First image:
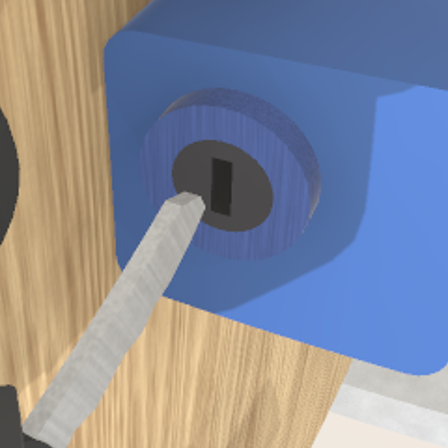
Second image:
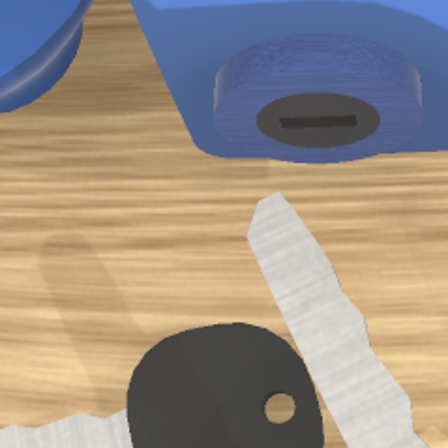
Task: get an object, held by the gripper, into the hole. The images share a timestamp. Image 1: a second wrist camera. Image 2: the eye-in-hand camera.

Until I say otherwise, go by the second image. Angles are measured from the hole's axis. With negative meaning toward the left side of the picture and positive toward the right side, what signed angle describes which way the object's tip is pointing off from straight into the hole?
-24°
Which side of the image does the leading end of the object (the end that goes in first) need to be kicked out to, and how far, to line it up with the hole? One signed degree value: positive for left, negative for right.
-24°
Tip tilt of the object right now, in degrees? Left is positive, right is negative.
+24°
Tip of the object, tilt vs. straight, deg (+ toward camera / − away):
2°
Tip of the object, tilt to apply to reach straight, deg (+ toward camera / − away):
-2°
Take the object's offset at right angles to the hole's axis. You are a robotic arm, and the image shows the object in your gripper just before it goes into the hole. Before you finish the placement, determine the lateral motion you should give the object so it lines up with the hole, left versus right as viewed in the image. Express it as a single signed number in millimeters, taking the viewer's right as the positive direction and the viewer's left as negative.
+5 mm
